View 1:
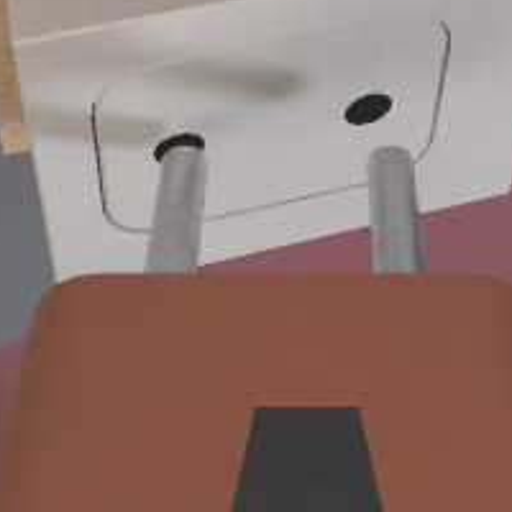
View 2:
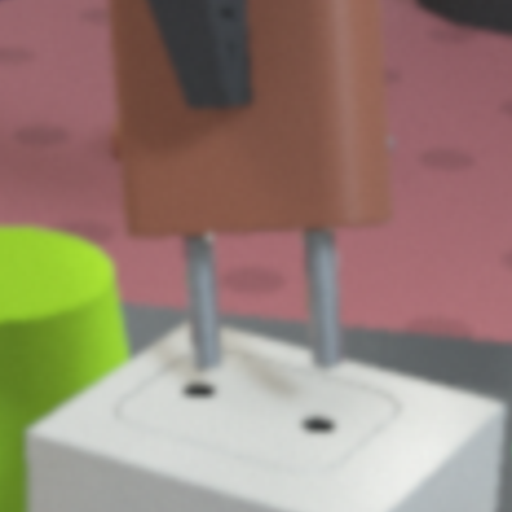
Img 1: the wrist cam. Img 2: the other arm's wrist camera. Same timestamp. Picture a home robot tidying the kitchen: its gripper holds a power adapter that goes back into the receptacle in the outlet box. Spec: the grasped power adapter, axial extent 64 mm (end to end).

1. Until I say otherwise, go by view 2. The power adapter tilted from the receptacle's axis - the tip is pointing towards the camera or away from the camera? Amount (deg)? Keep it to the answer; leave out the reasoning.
towards, 21°
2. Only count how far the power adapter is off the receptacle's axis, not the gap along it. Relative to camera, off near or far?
Far
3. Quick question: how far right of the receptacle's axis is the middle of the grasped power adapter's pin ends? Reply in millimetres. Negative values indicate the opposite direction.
1.0
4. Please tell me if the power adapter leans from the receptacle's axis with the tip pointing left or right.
right
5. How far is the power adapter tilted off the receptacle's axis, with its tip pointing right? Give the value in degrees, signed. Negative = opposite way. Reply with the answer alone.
6
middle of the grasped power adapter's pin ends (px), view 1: (287, 160)
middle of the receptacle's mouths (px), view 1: (275, 129)
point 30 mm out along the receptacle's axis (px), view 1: (367, 455)
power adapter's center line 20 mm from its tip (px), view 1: (283, 345)
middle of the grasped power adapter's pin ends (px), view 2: (266, 368)
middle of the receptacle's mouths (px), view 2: (258, 407)
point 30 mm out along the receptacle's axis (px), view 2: (264, 205)
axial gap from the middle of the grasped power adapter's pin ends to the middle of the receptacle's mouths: 5.0 mm
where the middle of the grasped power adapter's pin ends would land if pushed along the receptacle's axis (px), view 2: (265, 400)
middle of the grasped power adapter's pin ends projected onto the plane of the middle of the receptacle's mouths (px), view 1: (274, 114)
